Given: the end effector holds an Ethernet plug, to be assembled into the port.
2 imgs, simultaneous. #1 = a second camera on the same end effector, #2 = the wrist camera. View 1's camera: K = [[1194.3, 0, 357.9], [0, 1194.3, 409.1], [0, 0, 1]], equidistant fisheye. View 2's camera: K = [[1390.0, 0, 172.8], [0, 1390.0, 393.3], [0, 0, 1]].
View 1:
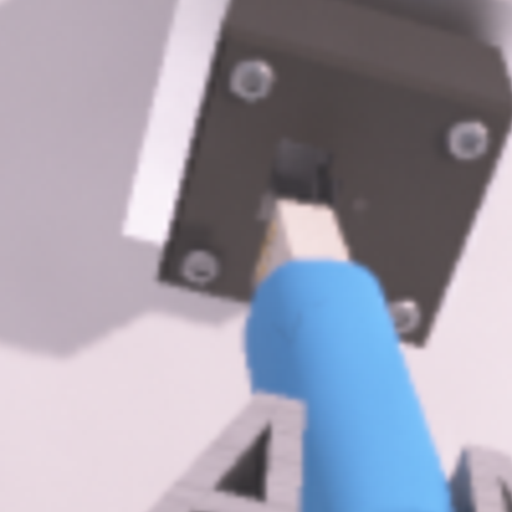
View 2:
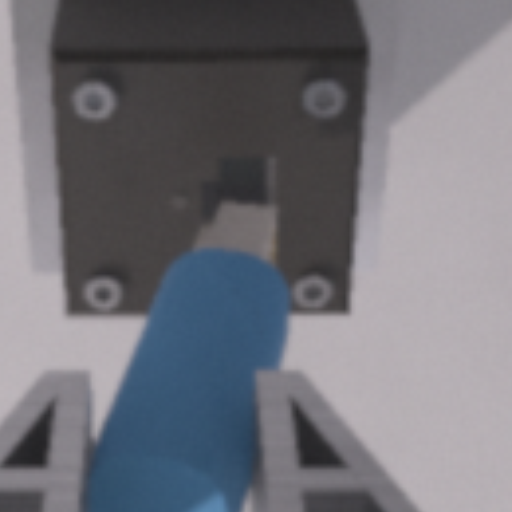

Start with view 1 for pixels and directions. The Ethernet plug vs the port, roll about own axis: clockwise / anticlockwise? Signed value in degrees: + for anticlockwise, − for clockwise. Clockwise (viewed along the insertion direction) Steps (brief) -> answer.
Across its tip, its midline runs from (256, 238) to (325, 249)
Matched to the port, that would run from (256, 238) to (325, 249)
So it's rolled about 0°
Answer: 0
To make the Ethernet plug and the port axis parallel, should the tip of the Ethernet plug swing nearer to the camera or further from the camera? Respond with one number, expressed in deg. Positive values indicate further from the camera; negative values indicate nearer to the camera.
+3
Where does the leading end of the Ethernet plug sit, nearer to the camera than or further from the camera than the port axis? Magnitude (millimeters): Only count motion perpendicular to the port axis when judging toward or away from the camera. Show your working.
View 1: tip at (291, 244), port at (295, 186)
View 2: tip at (247, 247), port at (245, 199)
Let g be the gap along the axis, d the offset away from view 1's camera, and s the offset to the right in view 1
s ≈ 0.2 mm
In view 1 it looks 6.9 mm out along the axis: 0.44 g + 0.9 d = 6.9
In view 2 it looks 5.6 mm out along the axis: 0.48 g - 0.88 d + 0.07 s = 5.6
Solving: g = 13.5 mm, d = 1.0 mm
Answer: further, 1.0 mm
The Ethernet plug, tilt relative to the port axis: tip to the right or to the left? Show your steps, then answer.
Tip at (291, 244)
30 mm back along its center line: (334, 405)
If it were straight, that would be at (277, 390)
The difference has a component of 59.0 px to the right
At about 10.0 px/mm, that's 59.0 / 10.0 = 5.9 mm
Its rear end leans asin(5.9 / 30) = 11° that way, so its tip points to the left
Answer: left
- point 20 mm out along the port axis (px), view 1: (287, 262)
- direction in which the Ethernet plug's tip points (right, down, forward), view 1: [-0.19, -0.65, 0.74]
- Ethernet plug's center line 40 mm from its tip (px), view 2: (182, 443)
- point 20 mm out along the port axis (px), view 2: (253, 281)
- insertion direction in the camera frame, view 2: [0.00, -0.59, 0.81]
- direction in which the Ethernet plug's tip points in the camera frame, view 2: [0.20, -0.56, 0.80]
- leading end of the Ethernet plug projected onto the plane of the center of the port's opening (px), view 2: (243, 193)
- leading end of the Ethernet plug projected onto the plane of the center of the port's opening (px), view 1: (296, 193)
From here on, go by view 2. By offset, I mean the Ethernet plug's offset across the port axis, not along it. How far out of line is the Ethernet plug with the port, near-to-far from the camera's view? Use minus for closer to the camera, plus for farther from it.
-1.0 mm
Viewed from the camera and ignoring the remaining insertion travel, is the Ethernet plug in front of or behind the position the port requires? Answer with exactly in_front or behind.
in_front
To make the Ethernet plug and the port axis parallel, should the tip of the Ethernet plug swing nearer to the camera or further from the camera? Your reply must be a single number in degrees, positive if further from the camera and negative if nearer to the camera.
-2
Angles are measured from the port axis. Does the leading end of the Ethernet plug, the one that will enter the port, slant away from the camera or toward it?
away
